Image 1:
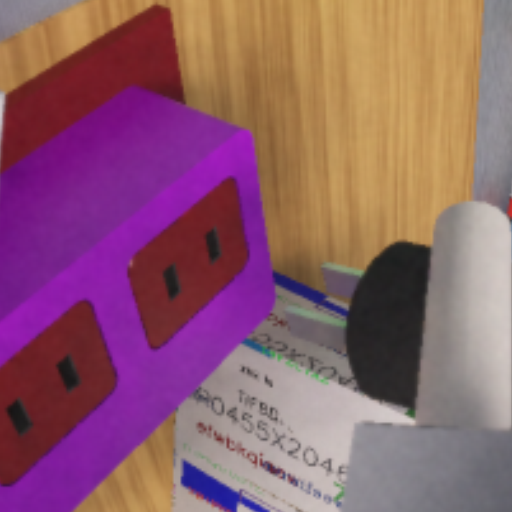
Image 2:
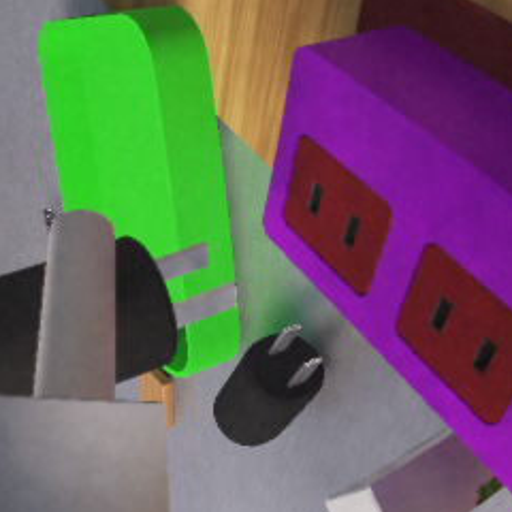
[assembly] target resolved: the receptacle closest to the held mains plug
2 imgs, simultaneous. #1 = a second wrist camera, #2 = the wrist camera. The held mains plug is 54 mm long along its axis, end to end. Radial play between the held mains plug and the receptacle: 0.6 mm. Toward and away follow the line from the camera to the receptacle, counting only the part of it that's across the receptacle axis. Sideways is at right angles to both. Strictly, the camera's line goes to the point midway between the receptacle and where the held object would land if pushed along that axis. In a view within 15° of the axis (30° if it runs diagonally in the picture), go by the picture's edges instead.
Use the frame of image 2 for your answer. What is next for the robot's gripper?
Tilt the held mains plug's tail end 9° nearer to the camera, pivoting on its tip. Shift the held mains plug 3.5 mm toward the top of the picture and 4.6 mm nearer to the camera. Then guide it straight in.
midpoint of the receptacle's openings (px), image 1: (193, 263)
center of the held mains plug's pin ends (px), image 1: (307, 298)
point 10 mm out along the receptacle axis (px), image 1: (231, 282)
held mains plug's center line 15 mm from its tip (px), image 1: (379, 317)
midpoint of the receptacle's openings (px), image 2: (332, 214)
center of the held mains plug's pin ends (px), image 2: (221, 272)
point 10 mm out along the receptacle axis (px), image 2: (297, 227)
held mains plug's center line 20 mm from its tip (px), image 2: (131, 305)
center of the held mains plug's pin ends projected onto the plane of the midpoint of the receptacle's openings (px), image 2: (326, 234)
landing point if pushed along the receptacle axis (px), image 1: (189, 241)
